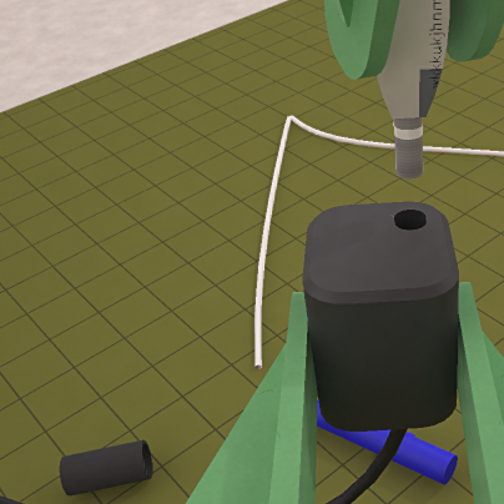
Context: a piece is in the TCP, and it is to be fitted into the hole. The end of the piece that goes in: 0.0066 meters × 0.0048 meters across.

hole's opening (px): (410, 219)
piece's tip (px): (409, 170)
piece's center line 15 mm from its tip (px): (407, 87)
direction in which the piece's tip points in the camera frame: [0.04, 0.79, 0.61]
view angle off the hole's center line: 61 degrees
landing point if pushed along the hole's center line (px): (410, 210)
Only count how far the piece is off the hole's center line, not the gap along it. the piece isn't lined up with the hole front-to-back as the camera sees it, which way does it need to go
forward, toward the camera
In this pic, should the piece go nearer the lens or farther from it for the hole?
Nearer
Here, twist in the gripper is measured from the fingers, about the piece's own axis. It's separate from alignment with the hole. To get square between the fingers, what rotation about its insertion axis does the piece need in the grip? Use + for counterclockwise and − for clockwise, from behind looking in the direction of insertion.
24°
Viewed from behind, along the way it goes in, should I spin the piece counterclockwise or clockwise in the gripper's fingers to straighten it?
counterclockwise
